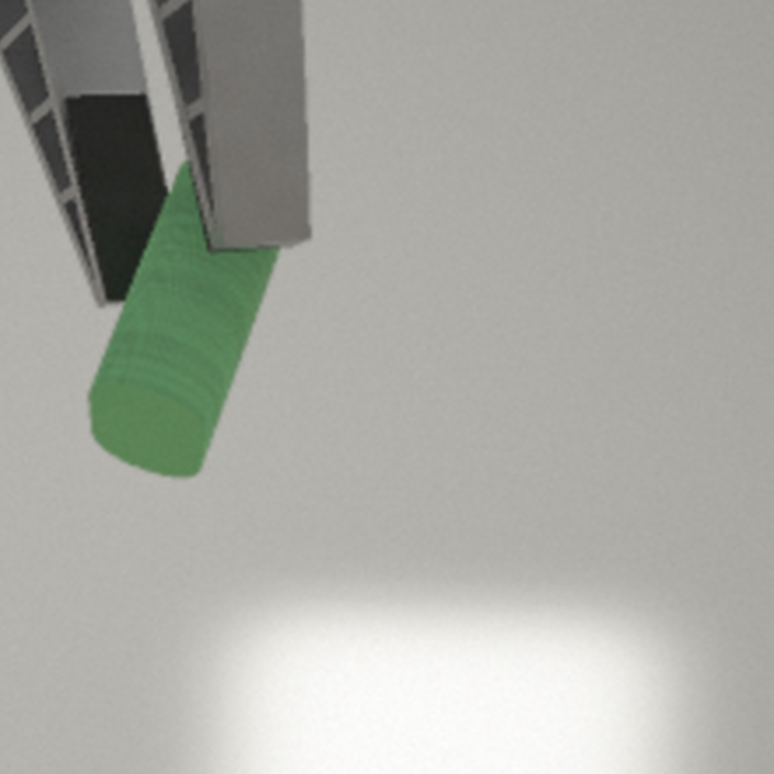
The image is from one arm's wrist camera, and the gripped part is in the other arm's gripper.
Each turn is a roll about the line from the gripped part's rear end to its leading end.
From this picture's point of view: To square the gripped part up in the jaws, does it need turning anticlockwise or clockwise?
Clockwise
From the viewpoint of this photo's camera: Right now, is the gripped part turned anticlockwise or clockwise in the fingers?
Anticlockwise
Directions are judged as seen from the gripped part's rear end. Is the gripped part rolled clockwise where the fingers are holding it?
Yes
